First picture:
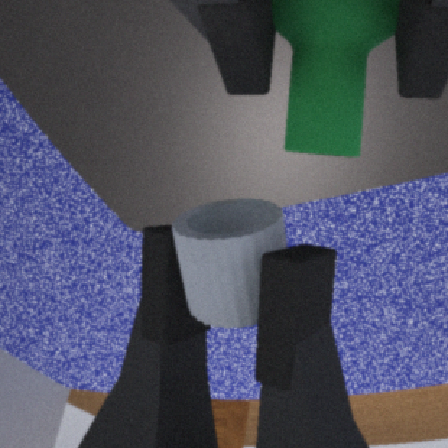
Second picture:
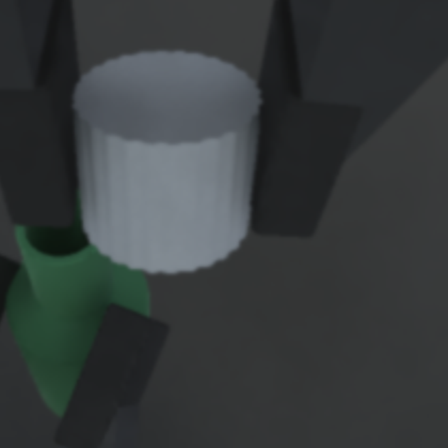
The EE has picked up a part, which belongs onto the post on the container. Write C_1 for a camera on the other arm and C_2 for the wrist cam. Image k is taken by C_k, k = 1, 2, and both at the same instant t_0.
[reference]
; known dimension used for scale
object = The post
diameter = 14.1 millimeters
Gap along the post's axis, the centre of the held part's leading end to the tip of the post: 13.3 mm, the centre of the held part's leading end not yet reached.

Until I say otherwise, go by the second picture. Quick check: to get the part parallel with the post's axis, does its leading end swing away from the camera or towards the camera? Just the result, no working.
Away

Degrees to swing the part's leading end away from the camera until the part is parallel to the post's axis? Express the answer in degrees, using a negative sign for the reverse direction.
17

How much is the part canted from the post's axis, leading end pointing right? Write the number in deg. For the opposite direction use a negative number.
-1

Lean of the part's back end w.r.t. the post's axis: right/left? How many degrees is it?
Right, 1 degree

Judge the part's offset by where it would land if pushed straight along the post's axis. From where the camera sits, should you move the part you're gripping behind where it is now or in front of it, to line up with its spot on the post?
Behind

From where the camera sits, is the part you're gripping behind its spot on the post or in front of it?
In front

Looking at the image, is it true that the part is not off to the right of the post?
No

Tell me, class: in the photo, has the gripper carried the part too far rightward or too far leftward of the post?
It has carried it too far rightward.
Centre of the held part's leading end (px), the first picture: [227, 217]
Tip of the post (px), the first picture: [321, 154]
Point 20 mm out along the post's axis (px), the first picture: [313, 261]
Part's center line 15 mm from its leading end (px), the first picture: [238, 286]
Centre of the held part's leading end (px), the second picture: [165, 214]
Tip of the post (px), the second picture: [61, 223]
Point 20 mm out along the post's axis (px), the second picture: [44, 140]
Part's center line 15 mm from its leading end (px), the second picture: [166, 114]
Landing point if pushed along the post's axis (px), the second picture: [163, 264]
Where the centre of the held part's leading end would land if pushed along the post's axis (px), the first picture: [232, 146]

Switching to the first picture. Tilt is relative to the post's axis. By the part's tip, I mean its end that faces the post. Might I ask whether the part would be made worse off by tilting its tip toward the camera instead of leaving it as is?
Yes

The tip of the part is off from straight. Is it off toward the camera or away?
toward
